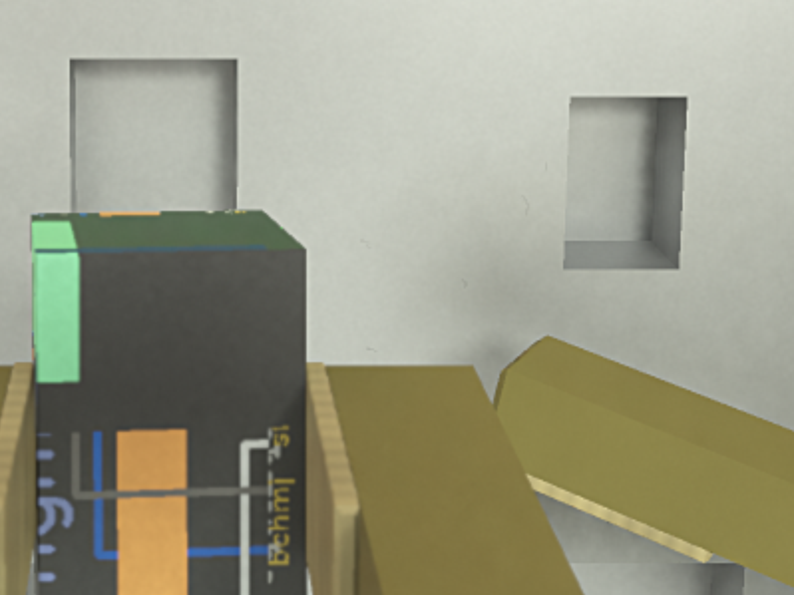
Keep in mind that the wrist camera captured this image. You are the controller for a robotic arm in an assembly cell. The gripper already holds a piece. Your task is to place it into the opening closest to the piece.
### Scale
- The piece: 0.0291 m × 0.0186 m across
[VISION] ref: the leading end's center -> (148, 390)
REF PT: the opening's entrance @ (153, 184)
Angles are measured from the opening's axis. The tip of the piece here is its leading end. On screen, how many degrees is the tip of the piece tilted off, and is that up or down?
7°, down

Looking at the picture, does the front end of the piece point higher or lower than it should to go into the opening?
lower

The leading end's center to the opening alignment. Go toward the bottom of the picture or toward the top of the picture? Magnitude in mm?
Down, 0.5 mm

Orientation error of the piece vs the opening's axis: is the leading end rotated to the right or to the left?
Left

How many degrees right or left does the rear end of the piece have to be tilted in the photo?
5° left.

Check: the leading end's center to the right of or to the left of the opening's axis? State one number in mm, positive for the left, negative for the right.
-0.1
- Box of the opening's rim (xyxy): [69, 58, 238, 306]
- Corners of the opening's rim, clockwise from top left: (69, 58), (238, 58), (236, 306), (71, 306)
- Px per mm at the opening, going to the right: 8.4
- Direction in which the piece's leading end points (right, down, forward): [-0.09, -0.05, 1.00]

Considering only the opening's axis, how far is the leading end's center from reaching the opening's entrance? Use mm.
Can't tell exactly from nearly end-on: probably 54 to 77 mm. A look from the side would settle it.
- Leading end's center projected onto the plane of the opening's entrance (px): (154, 180)
